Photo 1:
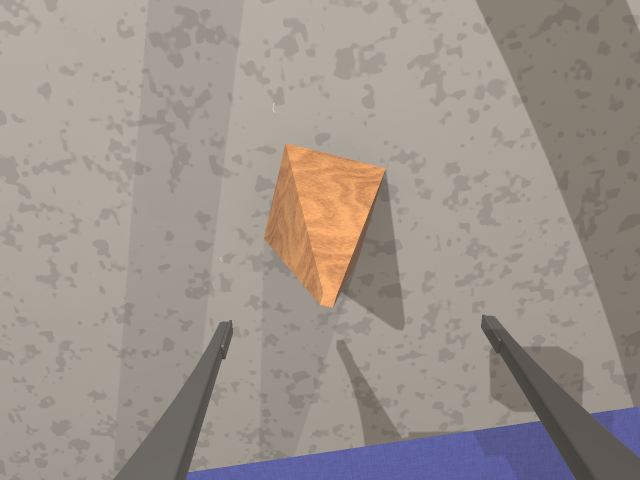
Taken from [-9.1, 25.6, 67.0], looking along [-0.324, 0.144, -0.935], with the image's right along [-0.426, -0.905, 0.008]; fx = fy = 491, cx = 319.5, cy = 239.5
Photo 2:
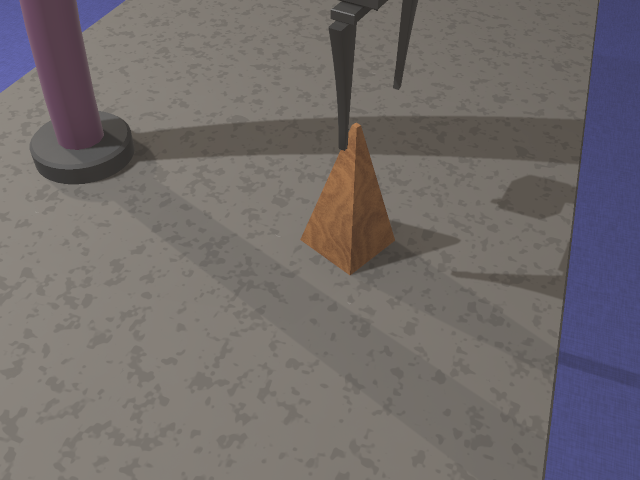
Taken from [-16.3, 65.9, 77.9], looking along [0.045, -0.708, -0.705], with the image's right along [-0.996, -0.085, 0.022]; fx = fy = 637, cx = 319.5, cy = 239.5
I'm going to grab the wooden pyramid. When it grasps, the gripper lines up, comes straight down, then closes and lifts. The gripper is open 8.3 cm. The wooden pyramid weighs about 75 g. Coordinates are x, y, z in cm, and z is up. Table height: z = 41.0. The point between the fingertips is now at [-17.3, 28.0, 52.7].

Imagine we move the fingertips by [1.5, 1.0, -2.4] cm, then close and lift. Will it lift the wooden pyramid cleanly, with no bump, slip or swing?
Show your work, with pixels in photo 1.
Open fingertips: [199, 272] and [422, 267]
Their height above the table: 9.3 cm
Way in: clear.
The fingers overlap it by 2.0 cm from their tips.
Width at the pads: 1.5 cm
Once gripped, the pads press on it about 15° from head-on.
Weight: about 75 g
Center of mass: [324, 222], 0.3 cm horizontally from the middle of where it's gripped
The pads can hold that.
Answer: Yes

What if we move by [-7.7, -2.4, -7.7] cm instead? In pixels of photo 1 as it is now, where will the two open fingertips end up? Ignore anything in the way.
[366, 349] and [524, 345]

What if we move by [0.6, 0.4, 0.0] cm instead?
[211, 316] and [462, 310]
